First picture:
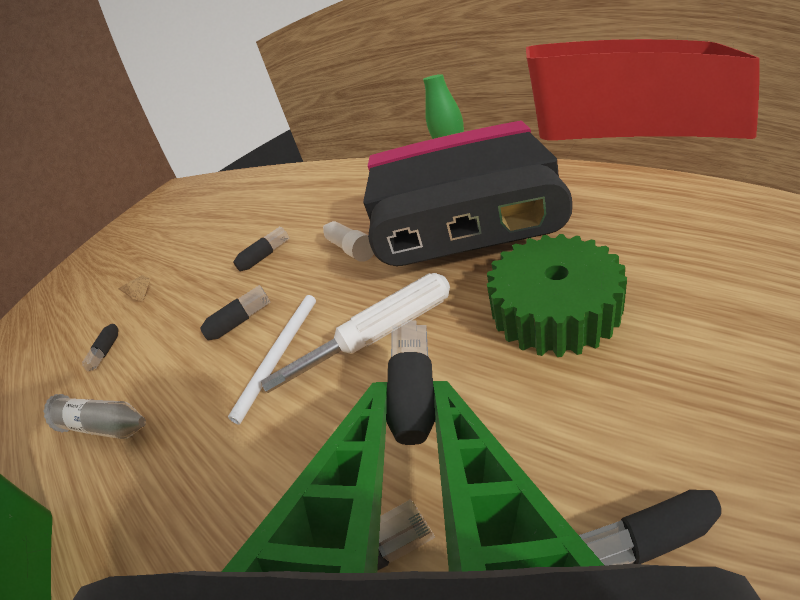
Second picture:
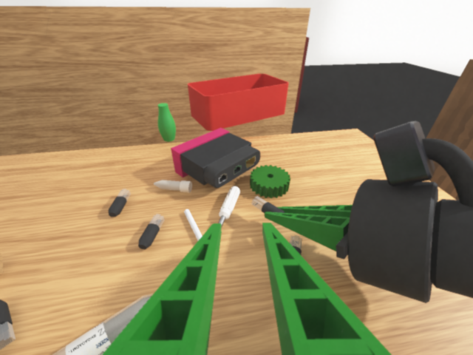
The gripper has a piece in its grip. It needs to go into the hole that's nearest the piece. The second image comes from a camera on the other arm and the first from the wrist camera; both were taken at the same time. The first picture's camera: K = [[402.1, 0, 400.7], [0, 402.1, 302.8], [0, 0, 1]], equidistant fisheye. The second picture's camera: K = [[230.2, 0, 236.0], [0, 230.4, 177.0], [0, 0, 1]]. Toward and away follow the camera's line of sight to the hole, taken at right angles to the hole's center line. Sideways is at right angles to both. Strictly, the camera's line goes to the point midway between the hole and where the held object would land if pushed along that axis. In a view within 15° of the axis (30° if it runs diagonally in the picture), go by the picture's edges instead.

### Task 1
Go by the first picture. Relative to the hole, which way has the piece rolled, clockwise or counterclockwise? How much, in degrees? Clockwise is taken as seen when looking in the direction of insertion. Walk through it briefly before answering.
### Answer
Across its tip, its midline runs from x=392, y=332 to x=426, y=331
Matched to the hole, that would run from x=393, y=335 to x=425, y=328
So it's rolled about 14° clockwise
Final answer: clockwise, 14 deg
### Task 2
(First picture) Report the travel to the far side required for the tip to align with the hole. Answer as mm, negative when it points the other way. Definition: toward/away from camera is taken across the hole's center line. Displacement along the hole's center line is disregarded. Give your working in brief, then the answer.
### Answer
The first picture: tip at x=409, y=331, hole at x=404, y=241
The second picture: tip at x=254, y=200, hole at x=223, y=178
Let g be the gap along the axis, d the offset away from the first picture's camera, and s the offset to the right in the first picture
s ≈ 1.1 mm
In the first picture it looks 30.6 mm out along the axis: 0.51 g + 0.86 d - 0.01 s = 30.6
In the second picture it looks 45.5 mm out along the axis: 0.8 g + 0.33 d + 0.5 s = 45.5
Solving: g = 54.9 mm, d = 3.0 mm
Final answer: -3.0
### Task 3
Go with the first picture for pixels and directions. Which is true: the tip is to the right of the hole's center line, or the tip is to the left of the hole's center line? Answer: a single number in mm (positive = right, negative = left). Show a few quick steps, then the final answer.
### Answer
Tip at x=409, y=331, hole at x=404, y=241
Gap along the axis ≈ 54.6 mm
Pushed straight in, it lands at x=407, y=248
Its miss has a component of 2.5 px right
Scale that way ≈ 2.23 px/mm
Offset = 2.5 / 2.23 = 1.1 mm
Final answer: 1.1
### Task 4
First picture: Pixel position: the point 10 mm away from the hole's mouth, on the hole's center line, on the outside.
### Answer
x=405, y=253
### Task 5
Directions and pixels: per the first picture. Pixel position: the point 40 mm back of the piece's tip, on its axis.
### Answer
x=410, y=431
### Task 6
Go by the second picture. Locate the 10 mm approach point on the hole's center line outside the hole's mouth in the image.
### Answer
x=228, y=181
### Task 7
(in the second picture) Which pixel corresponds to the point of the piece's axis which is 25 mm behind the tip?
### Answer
x=271, y=211
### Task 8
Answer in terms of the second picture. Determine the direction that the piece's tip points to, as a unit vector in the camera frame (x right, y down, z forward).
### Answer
[-0.72, -0.42, 0.56]
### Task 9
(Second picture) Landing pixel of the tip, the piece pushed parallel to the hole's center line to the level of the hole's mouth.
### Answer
x=223, y=180
